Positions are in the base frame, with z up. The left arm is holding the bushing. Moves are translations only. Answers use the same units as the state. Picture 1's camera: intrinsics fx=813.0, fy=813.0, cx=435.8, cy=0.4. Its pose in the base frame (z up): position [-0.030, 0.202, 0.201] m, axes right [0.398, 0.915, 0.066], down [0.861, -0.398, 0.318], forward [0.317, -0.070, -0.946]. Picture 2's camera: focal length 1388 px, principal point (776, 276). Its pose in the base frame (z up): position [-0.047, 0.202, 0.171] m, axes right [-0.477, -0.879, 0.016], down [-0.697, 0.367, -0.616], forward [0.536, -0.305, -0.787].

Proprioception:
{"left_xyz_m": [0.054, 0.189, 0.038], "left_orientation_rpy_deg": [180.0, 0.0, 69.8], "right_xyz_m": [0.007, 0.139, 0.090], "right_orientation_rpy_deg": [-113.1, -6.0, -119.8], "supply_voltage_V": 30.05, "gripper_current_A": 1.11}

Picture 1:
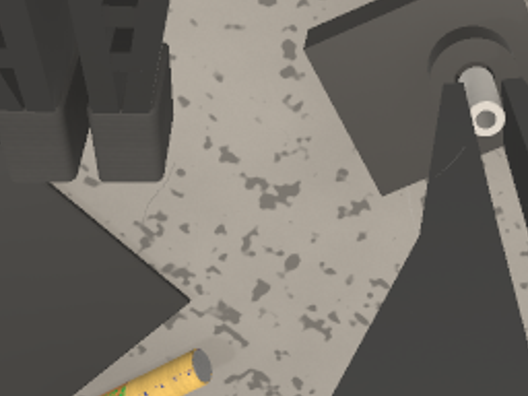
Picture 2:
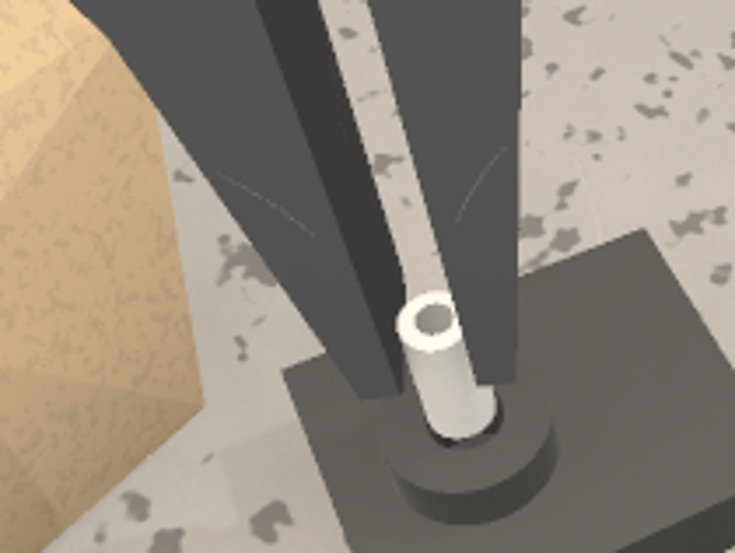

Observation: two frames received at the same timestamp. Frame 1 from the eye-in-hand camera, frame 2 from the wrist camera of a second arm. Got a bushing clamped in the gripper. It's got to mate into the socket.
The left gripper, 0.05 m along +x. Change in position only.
[0.050, 0.000, 0.000]
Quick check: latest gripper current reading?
1.11 A
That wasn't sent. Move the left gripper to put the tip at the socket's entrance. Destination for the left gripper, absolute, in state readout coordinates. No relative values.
[0.054, 0.189, 0.036]
